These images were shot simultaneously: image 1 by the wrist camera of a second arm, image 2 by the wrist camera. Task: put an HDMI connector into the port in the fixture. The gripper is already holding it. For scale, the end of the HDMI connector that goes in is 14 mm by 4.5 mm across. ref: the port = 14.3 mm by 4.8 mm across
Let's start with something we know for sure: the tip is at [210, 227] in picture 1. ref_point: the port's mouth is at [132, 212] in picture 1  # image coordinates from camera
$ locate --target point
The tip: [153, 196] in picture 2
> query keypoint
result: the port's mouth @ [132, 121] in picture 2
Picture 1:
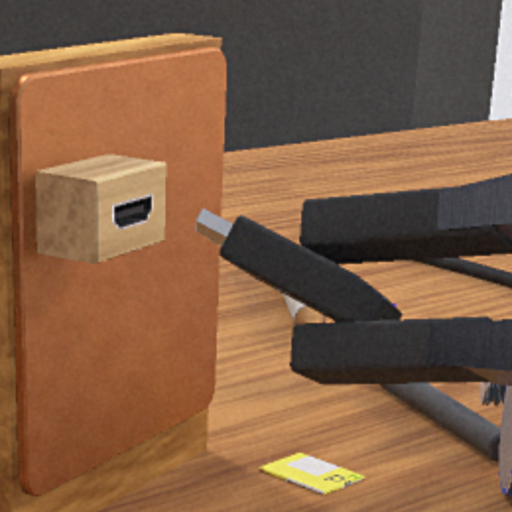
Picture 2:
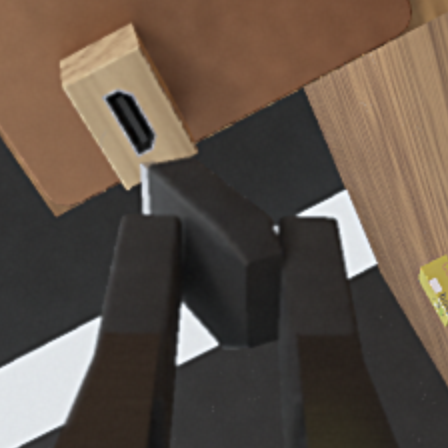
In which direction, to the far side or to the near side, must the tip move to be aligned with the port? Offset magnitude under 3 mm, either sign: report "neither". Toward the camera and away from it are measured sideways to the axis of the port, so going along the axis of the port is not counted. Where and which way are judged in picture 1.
Far side
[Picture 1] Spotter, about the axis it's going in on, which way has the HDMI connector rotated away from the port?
Clockwise
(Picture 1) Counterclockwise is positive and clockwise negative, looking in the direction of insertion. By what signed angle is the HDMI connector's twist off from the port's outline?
-26°
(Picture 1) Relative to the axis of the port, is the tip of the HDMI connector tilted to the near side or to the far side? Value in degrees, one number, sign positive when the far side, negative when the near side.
-2
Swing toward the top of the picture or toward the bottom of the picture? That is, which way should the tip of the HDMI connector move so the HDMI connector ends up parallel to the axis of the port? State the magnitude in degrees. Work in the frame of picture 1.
16° down
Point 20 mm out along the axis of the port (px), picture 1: [213, 226]
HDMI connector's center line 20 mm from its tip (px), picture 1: [290, 269]
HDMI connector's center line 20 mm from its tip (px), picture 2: [199, 239]
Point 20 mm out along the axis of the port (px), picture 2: [143, 163]
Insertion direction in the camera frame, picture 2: [-0.19, -0.45, 0.87]
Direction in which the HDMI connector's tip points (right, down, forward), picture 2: [-0.44, -0.34, 0.83]
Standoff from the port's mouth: 22.4 mm
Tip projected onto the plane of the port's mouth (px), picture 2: [140, 145]
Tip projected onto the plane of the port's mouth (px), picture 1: [117, 211]
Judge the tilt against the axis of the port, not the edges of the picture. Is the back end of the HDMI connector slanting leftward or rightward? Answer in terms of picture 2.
It slants rightward.
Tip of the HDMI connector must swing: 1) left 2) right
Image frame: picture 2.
2
